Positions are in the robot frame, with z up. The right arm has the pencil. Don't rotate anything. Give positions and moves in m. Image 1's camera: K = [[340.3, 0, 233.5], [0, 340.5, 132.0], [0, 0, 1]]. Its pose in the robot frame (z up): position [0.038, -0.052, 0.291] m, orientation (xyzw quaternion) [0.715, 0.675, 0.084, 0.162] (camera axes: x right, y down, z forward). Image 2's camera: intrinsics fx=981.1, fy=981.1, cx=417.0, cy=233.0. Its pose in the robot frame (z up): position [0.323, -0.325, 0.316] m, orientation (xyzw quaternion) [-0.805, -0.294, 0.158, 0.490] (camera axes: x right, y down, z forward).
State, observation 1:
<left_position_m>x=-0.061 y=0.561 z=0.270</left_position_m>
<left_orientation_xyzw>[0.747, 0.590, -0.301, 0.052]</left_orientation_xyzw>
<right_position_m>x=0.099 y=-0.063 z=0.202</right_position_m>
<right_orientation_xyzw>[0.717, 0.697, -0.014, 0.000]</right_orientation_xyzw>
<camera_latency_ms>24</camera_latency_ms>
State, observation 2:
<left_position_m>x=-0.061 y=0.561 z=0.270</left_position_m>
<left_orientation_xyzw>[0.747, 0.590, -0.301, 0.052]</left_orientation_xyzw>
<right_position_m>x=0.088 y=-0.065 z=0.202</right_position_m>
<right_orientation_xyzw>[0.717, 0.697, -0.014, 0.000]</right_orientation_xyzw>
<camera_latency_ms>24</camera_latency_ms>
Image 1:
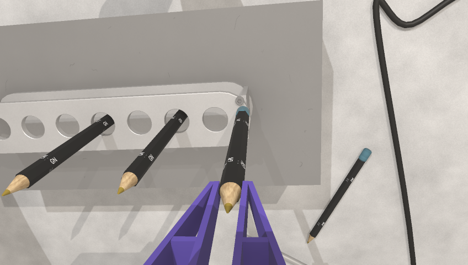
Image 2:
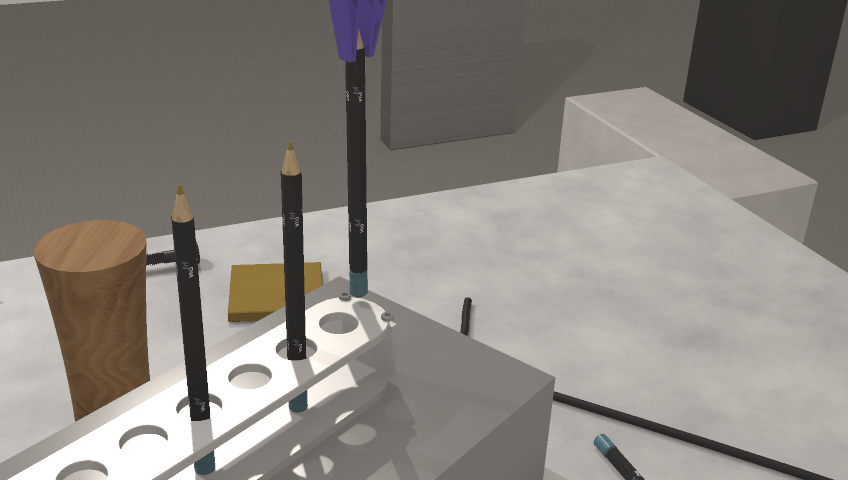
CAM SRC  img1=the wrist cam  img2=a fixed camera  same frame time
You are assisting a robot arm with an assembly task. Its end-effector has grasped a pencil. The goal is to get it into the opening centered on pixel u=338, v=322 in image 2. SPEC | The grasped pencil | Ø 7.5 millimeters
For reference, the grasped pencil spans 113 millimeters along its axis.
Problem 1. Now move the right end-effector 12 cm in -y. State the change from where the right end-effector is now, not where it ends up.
x=0.000 y=-0.120 z=0.000
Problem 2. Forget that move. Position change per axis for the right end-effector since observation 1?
x=-0.011 y=-0.002 z=0.000
